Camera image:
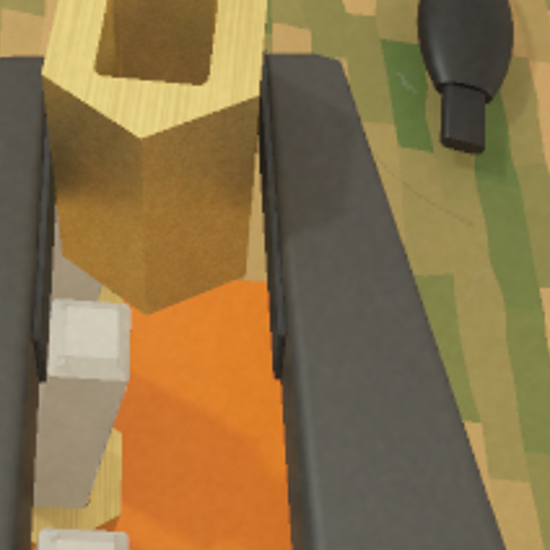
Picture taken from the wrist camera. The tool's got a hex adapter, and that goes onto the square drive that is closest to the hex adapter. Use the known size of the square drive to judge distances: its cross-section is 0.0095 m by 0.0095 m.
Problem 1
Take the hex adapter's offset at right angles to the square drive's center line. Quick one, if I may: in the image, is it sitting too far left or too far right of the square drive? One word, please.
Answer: right
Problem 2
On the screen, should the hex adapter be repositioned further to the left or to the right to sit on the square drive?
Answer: It should be repositioned further to the left.
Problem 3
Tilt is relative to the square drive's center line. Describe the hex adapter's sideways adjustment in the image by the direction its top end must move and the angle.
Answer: Right, 9°
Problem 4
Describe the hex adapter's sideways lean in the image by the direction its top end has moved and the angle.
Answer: Left, 9°
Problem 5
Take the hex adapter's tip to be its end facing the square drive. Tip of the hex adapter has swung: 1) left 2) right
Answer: 2
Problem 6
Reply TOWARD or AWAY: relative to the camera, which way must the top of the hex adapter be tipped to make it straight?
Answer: AWAY
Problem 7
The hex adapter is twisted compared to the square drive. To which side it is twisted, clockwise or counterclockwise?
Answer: Clockwise
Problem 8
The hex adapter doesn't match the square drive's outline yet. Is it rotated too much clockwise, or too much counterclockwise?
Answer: It's rotated too much clockwise.
